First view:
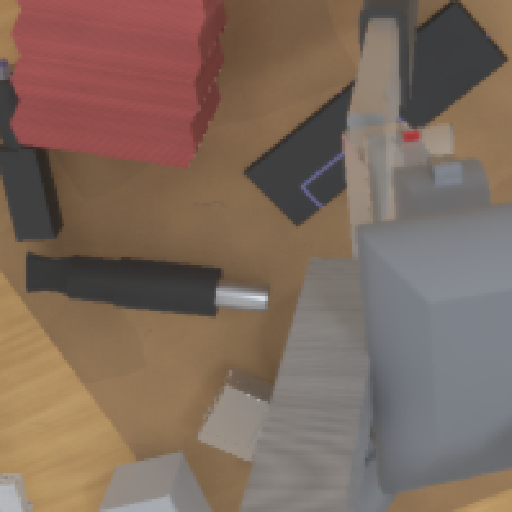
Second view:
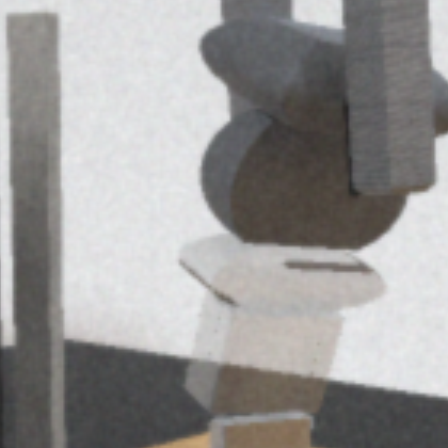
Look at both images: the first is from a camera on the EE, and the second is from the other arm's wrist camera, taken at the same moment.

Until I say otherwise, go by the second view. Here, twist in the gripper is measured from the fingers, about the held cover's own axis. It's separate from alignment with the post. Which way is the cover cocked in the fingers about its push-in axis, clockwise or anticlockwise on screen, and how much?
anticlockwise, 3°

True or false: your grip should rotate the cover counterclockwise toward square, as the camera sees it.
False

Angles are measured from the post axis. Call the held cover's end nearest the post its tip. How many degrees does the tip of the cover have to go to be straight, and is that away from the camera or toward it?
11°, toward the camera

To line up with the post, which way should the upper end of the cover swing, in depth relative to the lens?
Away from the lens

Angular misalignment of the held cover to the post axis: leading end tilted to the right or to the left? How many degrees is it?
12° left

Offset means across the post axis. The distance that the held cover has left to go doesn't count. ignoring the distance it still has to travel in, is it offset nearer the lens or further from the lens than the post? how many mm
nearer the lens, 3.8 mm

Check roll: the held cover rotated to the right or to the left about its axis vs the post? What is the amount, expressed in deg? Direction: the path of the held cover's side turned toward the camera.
2° right
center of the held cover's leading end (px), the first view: (380, 194)
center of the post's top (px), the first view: (368, 166)
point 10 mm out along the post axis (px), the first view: (364, 188)
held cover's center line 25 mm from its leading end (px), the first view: (412, 241)
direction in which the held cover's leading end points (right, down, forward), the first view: [-0.31, -0.34, 0.89]
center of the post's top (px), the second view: (261, 418)
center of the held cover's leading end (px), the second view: (252, 400)
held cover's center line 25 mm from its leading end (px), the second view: (281, 285)
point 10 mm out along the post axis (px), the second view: (262, 370)
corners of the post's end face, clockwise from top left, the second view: (208, 418), (297, 411), (313, 417), (223, 425)
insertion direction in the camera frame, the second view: [-0.03, 0.97, 0.26]
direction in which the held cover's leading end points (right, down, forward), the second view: [-0.24, 0.87, 0.43]
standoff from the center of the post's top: 4.5 mm
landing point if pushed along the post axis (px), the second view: (251, 421)
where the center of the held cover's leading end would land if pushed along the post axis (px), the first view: (381, 184)
